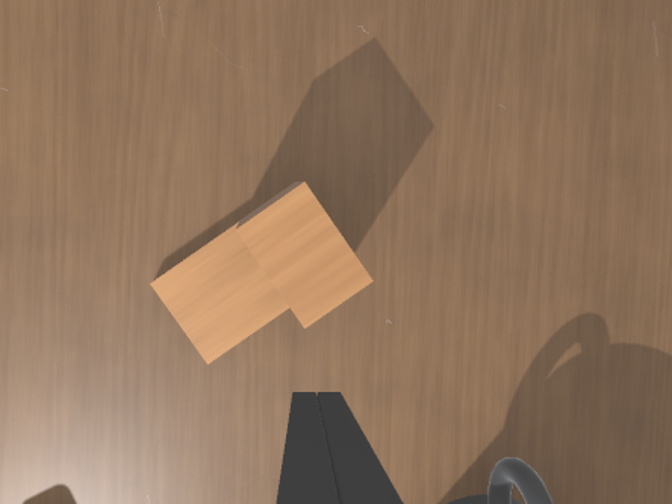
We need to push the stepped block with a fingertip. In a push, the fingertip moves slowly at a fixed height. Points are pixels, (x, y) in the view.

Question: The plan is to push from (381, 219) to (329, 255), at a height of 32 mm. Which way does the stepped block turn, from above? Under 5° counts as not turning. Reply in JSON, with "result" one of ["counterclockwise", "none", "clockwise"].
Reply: {"result": "clockwise"}
